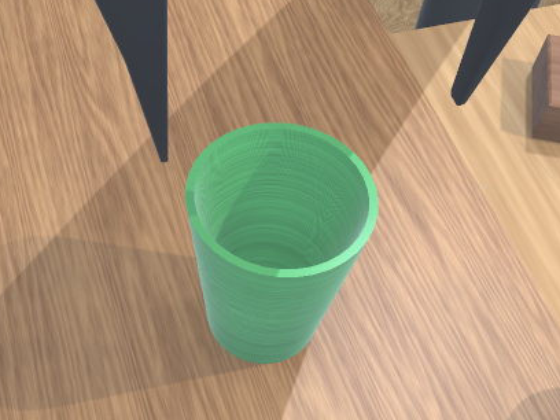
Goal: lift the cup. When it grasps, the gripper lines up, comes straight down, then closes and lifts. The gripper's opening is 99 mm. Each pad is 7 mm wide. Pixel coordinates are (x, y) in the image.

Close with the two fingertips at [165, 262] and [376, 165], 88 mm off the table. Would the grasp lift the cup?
Yes
